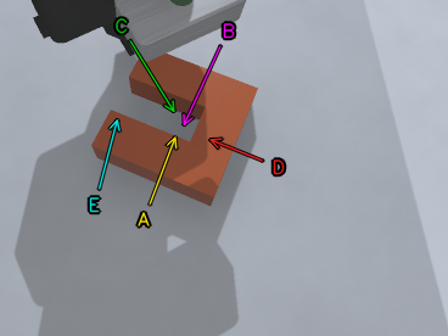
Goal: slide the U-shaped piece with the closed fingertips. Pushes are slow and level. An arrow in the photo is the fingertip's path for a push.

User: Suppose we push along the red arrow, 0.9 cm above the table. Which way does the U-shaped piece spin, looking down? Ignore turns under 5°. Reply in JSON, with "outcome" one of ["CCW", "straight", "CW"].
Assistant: {"outcome": "straight"}

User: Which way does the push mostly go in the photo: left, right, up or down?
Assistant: left
